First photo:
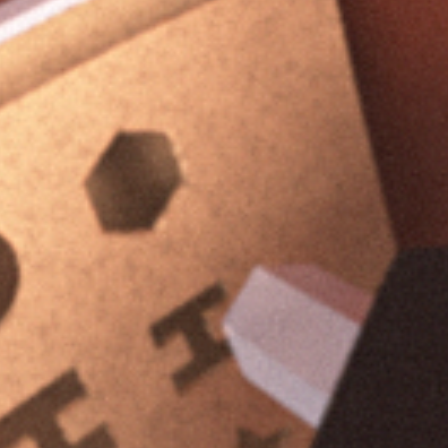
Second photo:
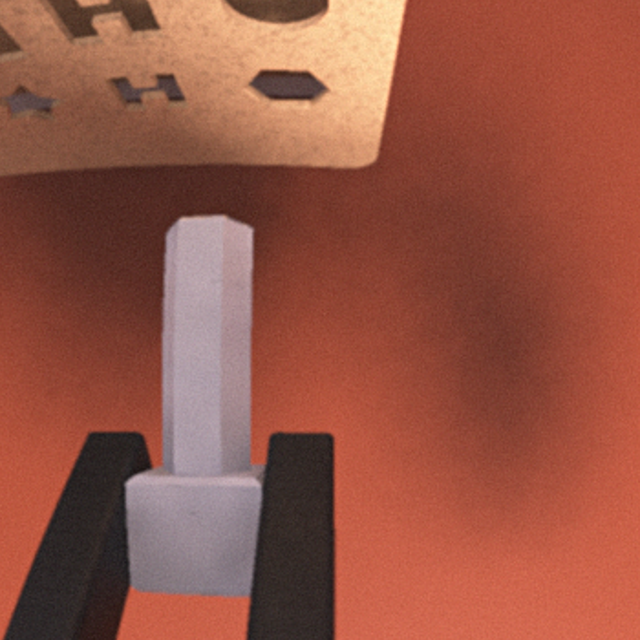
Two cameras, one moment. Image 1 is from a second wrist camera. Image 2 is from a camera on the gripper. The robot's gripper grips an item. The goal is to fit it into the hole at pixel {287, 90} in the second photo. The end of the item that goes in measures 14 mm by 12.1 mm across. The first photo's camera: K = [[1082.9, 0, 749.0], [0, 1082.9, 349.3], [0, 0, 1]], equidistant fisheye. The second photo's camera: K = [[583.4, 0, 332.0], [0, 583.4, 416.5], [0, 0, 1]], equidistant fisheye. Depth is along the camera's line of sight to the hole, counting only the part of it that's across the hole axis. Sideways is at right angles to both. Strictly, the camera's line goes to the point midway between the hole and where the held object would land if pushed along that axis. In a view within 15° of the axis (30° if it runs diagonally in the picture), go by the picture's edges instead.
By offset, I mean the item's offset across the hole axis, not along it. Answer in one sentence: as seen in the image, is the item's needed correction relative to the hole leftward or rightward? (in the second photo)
Its needed correction is rightward.
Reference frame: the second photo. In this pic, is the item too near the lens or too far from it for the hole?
Too far
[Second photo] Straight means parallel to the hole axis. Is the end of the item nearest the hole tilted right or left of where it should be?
left
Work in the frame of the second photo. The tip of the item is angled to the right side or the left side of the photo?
It is angled to the left side.
